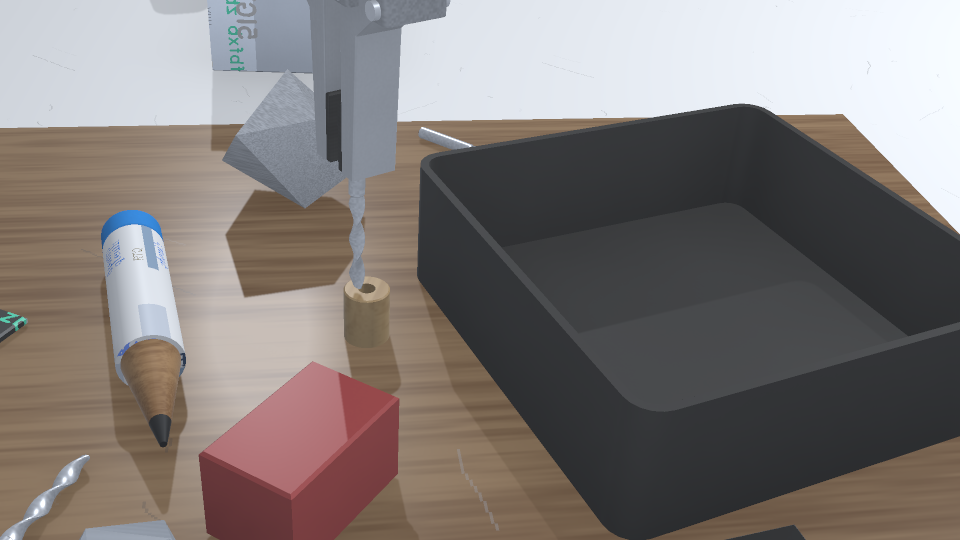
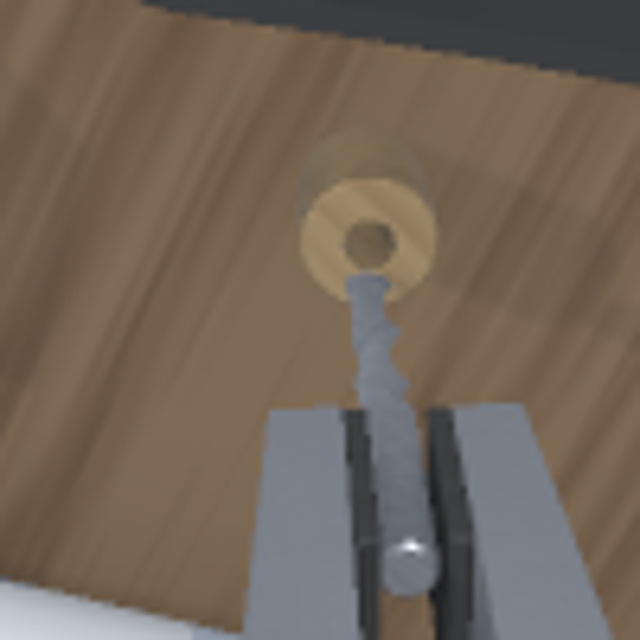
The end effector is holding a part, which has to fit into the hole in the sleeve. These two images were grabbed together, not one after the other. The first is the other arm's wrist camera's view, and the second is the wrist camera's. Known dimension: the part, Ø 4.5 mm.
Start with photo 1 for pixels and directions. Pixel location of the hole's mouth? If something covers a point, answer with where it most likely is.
(366, 288)
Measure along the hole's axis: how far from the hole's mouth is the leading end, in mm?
2.1 mm
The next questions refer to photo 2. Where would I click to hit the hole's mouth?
(369, 244)
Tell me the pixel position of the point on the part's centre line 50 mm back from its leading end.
(405, 549)
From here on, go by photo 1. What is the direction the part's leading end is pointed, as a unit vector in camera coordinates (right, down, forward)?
[-0.06, 0.84, 0.54]
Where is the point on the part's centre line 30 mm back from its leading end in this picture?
(356, 192)
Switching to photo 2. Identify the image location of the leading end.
(368, 282)
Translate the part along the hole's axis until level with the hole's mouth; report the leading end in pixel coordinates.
(367, 274)
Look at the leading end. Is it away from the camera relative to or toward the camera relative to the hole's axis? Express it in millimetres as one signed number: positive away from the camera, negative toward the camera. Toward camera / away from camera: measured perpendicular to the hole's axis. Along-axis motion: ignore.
3.0
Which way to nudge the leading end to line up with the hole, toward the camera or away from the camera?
Toward
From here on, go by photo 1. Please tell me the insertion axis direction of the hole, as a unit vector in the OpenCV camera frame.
[-0.06, 0.84, 0.54]
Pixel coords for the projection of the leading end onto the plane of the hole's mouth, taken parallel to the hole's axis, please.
(357, 291)
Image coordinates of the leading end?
(357, 285)
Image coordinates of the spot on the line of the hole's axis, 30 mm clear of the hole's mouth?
(367, 196)
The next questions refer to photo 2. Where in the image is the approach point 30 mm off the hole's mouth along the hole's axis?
(388, 377)
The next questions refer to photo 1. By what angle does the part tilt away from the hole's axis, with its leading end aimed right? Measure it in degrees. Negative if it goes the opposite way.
0
